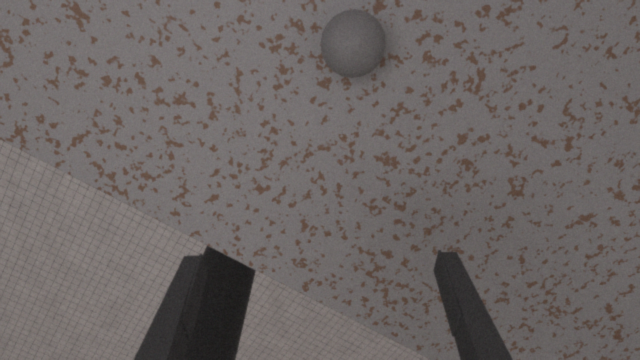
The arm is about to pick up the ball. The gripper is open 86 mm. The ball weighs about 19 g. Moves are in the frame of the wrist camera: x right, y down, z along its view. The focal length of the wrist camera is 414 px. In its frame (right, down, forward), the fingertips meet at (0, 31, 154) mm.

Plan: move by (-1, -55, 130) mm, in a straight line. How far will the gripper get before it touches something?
All the way

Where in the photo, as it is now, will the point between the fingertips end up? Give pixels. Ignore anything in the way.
(318, 143)

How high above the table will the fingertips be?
13 mm

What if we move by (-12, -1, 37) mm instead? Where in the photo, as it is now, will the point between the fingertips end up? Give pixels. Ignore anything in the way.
(293, 243)

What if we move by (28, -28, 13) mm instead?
(389, 185)

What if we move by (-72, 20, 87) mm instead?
(197, 266)

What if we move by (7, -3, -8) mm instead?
(341, 259)
